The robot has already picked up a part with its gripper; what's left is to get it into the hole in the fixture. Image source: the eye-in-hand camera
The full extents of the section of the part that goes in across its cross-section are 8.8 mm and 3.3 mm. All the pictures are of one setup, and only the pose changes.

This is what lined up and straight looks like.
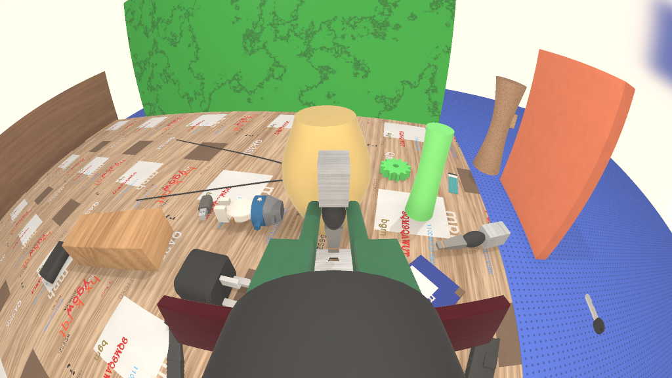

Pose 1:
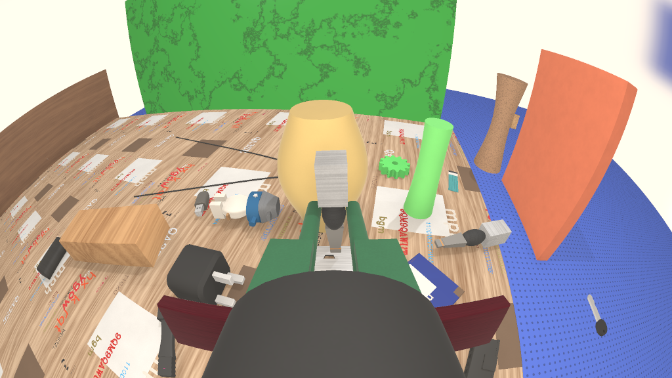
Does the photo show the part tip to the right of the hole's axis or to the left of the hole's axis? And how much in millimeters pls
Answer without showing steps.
5 mm right
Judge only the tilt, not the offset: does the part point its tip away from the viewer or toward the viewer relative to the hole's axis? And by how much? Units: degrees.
0°
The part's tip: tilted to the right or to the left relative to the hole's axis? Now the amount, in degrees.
2° right
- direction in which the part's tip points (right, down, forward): [0.04, 0.78, 0.63]
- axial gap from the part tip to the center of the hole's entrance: 6 mm

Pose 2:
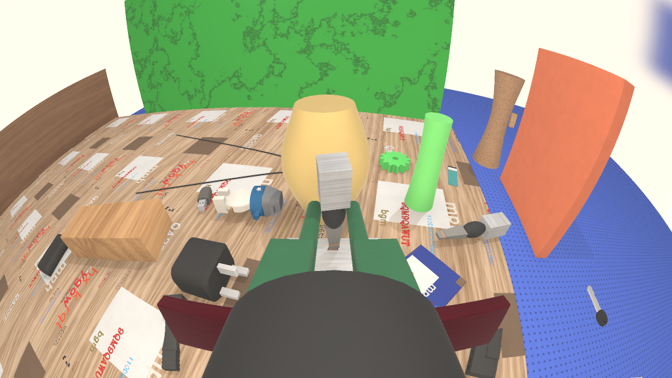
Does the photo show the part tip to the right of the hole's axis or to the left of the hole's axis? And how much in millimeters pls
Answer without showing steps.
1 mm right
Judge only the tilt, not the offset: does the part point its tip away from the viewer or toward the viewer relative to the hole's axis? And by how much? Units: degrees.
6° away
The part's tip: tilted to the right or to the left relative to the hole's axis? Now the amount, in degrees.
0°
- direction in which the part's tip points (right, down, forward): [0.00, 0.71, 0.70]
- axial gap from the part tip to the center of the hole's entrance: 3 mm

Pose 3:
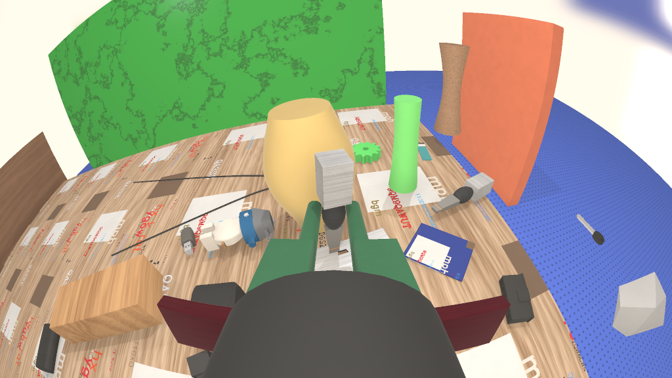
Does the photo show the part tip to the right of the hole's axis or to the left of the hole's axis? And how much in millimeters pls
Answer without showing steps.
7 mm left
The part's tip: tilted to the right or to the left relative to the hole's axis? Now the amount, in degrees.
6° left
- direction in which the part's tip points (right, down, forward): [0.00, 0.78, 0.63]
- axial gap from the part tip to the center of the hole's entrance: 2 mm

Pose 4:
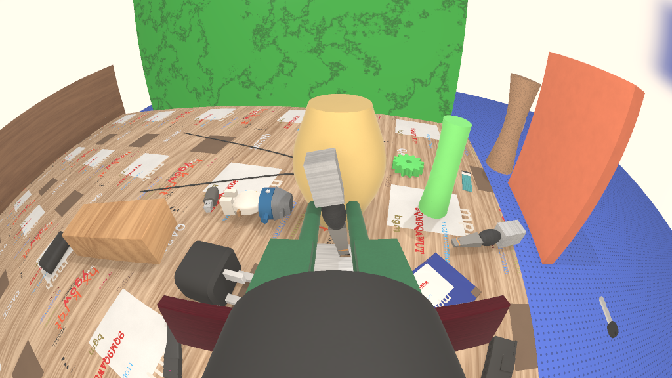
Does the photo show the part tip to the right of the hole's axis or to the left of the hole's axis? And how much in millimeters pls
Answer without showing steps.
1 mm left
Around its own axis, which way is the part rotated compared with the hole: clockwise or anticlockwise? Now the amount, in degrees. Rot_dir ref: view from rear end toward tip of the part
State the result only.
2° anticlockwise
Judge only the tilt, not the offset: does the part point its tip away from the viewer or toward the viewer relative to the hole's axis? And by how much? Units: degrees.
3° toward
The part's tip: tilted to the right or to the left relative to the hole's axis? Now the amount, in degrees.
11° right
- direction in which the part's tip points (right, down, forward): [0.19, 0.80, 0.56]
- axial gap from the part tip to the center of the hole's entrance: 1 mm

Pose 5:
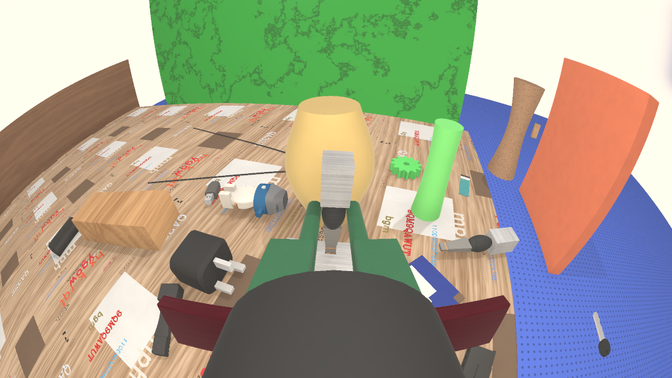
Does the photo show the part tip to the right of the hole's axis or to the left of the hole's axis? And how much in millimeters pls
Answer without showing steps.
0 mm
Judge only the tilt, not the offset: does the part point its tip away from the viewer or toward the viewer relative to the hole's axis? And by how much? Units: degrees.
1° away
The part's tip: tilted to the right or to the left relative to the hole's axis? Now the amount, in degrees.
3° left
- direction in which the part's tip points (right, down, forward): [-0.06, 0.77, 0.64]
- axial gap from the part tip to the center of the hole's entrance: 4 mm

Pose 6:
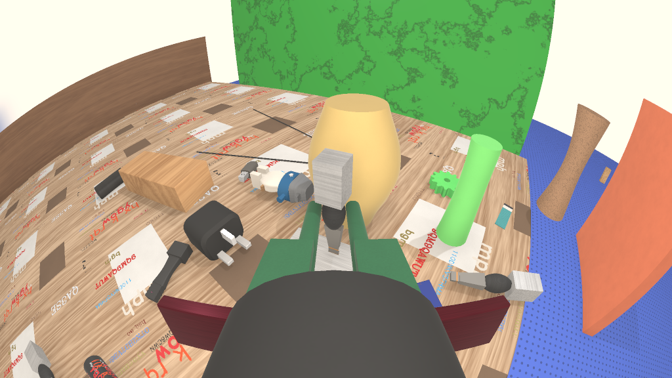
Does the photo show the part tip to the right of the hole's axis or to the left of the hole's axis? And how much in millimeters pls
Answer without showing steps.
0 mm
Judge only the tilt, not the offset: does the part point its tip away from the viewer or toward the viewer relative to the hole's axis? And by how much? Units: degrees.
0°
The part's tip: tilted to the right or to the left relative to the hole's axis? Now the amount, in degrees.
0°
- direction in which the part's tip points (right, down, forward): [0.01, 0.78, 0.62]
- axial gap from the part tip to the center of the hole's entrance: 0 mm
